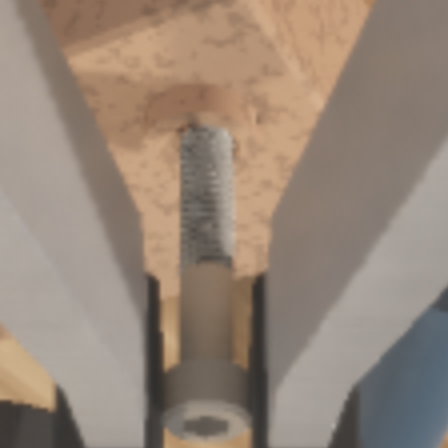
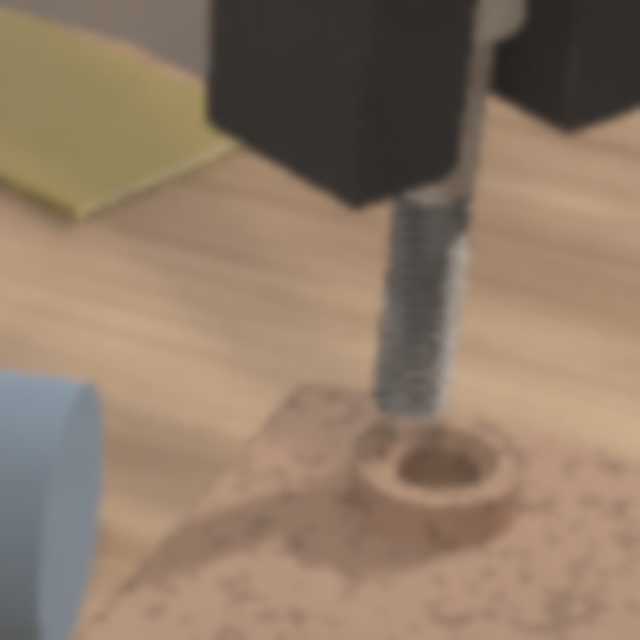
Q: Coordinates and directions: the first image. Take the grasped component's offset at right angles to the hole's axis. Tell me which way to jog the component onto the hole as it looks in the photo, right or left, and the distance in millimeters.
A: Left, 0.8 millimeters

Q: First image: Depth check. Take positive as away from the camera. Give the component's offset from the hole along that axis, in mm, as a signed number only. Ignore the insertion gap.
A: -4.5
